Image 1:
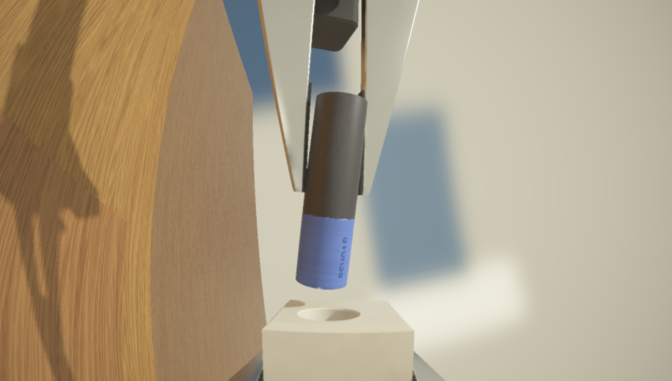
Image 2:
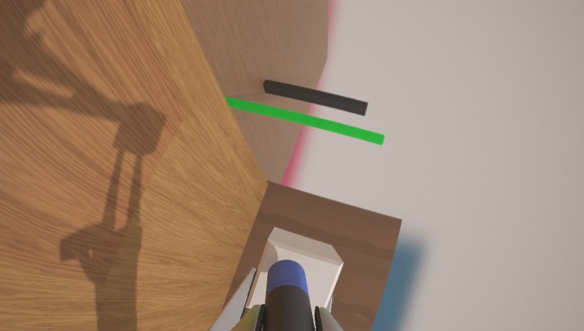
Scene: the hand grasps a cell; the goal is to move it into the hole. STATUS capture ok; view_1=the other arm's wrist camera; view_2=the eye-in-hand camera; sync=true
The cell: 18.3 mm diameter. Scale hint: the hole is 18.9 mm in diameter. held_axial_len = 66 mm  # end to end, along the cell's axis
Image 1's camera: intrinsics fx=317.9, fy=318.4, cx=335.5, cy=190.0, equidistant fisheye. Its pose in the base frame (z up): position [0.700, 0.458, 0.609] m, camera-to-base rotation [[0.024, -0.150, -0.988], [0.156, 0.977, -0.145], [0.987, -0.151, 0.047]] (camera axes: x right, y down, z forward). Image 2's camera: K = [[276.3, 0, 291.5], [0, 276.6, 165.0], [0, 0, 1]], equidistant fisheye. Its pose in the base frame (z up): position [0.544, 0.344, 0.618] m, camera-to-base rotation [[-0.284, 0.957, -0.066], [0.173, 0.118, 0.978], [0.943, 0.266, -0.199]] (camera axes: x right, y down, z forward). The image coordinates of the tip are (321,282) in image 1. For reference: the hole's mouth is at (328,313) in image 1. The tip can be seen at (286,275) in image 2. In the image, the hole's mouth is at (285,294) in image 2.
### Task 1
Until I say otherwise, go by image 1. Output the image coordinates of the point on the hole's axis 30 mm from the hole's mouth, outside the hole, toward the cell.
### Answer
(329,219)
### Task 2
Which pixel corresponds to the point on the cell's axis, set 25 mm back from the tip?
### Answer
(328,212)
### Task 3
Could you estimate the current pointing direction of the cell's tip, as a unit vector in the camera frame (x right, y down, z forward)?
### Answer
[-0.11, 0.99, 0.00]
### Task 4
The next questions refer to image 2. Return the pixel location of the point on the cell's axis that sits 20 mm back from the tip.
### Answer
(287,298)
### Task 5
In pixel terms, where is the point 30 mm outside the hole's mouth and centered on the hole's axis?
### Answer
(282,319)
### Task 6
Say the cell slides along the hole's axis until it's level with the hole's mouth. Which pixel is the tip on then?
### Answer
(286,270)
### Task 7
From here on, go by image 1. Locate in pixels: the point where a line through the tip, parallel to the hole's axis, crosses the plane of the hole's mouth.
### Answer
(320,305)
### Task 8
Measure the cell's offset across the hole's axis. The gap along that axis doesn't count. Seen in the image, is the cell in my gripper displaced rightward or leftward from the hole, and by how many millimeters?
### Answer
Leftward, 2.7 mm
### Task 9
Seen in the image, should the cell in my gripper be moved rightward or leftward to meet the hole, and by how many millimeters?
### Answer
Rightward, 2.7 mm
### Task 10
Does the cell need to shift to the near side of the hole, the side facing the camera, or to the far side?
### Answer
near
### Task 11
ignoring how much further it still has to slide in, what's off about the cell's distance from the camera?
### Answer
it's too far
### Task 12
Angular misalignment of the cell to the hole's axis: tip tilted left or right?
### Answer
left
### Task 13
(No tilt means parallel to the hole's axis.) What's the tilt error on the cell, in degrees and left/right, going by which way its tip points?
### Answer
6° left
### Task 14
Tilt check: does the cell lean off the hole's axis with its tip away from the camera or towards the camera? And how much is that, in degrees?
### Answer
10° away
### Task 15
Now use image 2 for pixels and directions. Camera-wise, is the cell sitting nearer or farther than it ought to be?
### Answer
nearer
